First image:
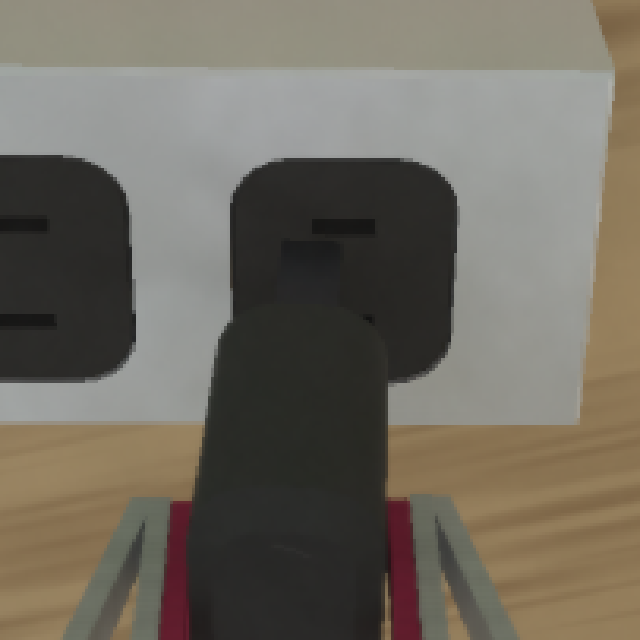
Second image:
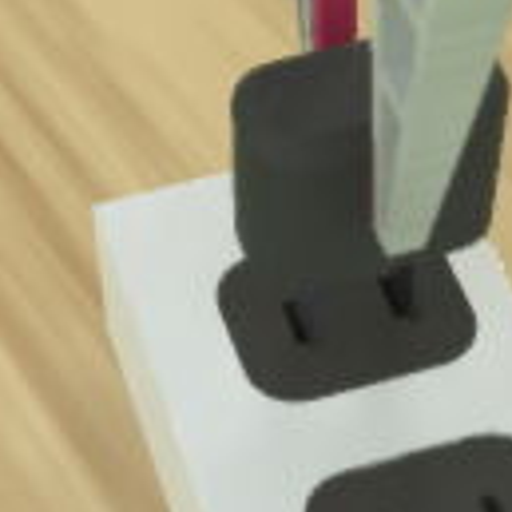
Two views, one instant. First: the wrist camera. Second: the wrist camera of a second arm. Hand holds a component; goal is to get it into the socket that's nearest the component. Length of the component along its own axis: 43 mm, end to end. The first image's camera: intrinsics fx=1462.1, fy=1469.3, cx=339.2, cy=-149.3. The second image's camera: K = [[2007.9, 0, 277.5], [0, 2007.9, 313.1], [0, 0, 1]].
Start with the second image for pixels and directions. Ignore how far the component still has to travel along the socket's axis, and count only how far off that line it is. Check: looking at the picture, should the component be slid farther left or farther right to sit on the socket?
Farther left
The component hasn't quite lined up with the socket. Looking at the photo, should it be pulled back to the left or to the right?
It should be pulled back to the left.
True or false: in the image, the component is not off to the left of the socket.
True
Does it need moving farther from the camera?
Yes.
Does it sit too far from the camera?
No.
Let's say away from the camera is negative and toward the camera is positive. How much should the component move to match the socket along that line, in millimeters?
-3 mm
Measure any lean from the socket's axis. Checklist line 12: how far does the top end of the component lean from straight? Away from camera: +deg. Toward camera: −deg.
-2°
